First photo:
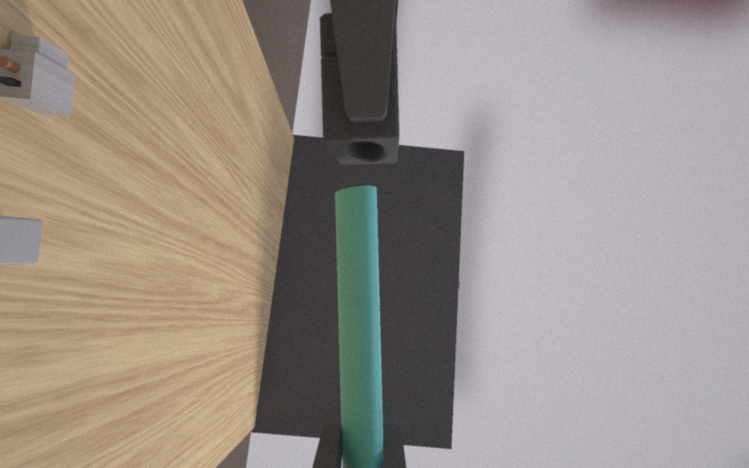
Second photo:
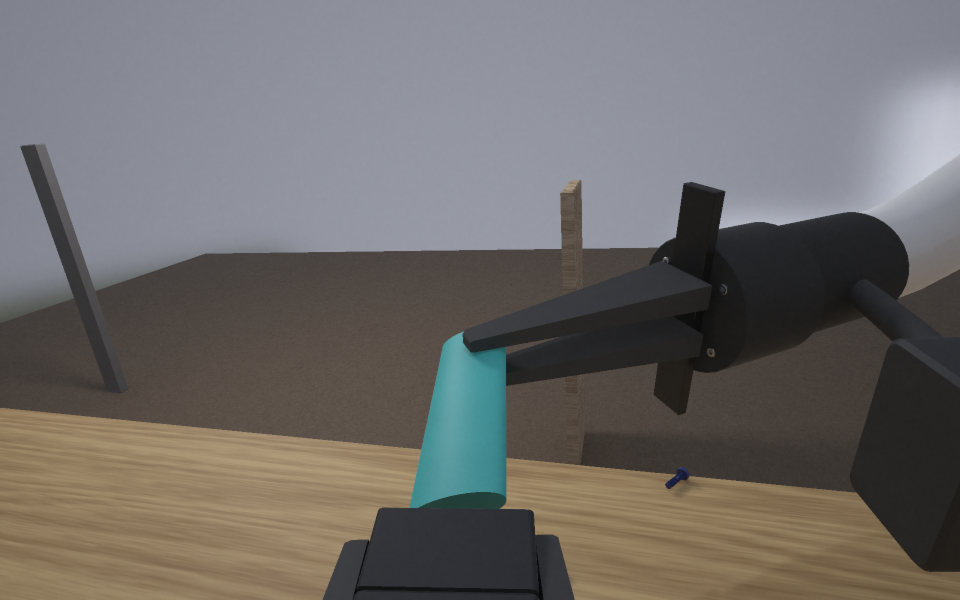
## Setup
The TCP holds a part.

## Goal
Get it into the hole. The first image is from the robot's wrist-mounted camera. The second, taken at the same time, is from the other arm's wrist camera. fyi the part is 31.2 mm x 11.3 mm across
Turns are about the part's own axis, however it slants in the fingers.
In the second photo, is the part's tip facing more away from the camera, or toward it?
Toward
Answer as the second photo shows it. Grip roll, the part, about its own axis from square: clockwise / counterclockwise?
Counterclockwise
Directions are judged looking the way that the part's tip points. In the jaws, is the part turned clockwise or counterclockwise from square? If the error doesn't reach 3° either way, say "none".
Clockwise
